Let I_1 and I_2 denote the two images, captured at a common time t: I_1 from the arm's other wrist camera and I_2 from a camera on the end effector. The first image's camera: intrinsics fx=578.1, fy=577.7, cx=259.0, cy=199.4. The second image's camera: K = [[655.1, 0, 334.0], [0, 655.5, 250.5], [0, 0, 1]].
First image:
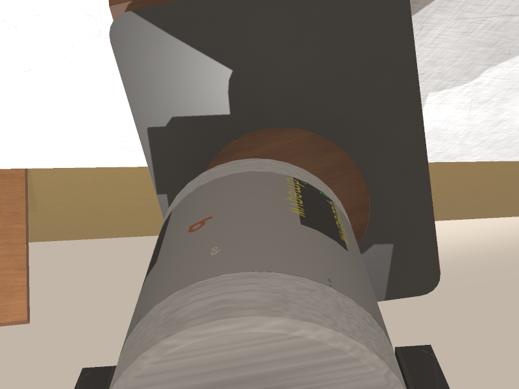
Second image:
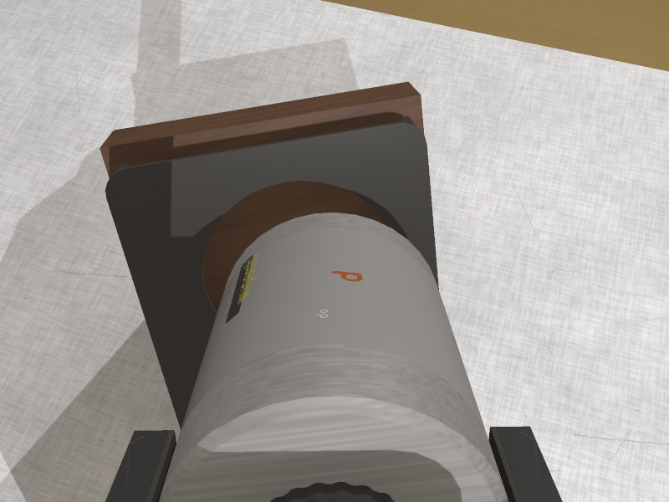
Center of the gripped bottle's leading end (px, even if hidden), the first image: (256, 245)
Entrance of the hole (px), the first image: (282, 211)
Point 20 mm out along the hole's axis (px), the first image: (280, 234)
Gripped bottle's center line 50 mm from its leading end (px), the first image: (257, 336)
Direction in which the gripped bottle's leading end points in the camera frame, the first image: [-0.01, -0.41, 0.91]
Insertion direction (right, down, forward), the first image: [0.08, -0.39, 0.92]
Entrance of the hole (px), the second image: (301, 273)
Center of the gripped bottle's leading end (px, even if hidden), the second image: (331, 310)
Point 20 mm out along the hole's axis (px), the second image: (304, 302)
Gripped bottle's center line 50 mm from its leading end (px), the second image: (332, 414)
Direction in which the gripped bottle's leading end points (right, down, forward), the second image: [-0.01, -0.41, 0.91]
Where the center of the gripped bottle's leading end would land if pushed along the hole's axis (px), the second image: (324, 270)
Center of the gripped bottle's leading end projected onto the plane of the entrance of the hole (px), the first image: (262, 214)
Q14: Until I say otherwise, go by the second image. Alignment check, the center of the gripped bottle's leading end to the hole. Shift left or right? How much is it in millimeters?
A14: Left, 8.0 mm
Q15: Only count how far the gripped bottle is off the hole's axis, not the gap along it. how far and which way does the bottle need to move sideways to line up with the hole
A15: 8.0 mm left
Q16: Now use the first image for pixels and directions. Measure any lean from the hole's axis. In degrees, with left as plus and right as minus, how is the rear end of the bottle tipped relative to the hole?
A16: -5°
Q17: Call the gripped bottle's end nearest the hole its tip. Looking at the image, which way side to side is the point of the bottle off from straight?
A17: Left
